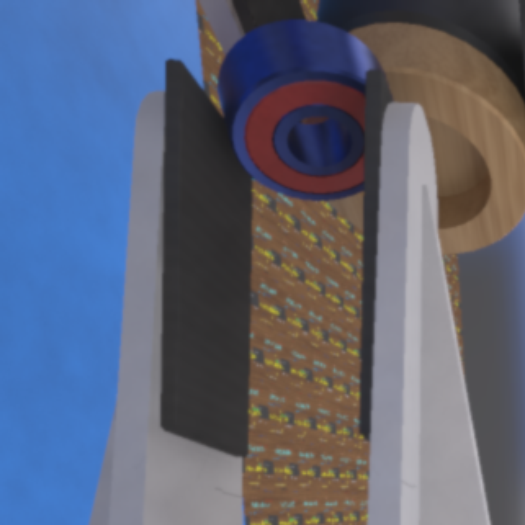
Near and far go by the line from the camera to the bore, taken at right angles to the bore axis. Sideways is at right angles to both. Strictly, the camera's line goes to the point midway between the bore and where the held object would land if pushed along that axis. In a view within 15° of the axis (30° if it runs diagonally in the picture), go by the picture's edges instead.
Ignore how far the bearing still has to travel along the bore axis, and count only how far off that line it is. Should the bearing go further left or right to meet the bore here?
right

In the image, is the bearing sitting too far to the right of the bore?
No

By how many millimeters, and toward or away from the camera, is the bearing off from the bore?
9.8 mm toward the camera.

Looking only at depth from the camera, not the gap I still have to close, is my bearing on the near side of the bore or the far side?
It's on the near side.

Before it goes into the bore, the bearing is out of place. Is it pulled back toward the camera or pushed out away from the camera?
Pulled back

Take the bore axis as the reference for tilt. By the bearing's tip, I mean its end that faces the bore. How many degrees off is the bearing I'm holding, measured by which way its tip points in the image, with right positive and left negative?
-19.0°
